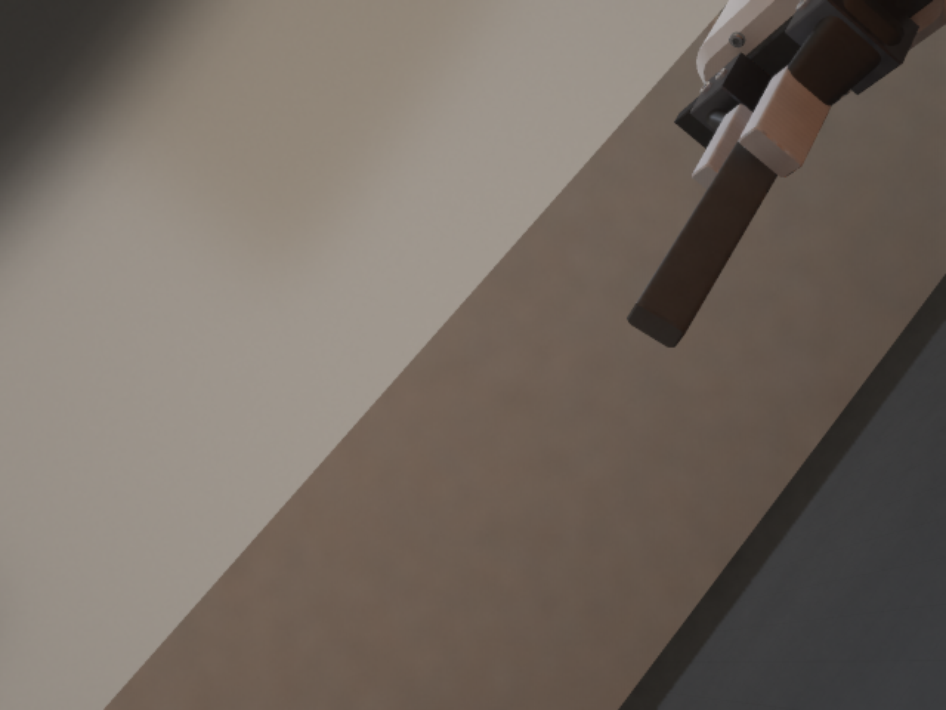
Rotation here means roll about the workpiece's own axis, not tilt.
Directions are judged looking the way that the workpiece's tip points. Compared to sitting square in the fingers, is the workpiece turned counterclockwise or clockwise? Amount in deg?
16° clockwise
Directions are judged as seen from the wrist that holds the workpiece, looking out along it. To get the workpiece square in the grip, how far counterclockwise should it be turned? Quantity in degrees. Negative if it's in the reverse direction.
16
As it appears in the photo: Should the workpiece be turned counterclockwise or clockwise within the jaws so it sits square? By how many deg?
16° clockwise
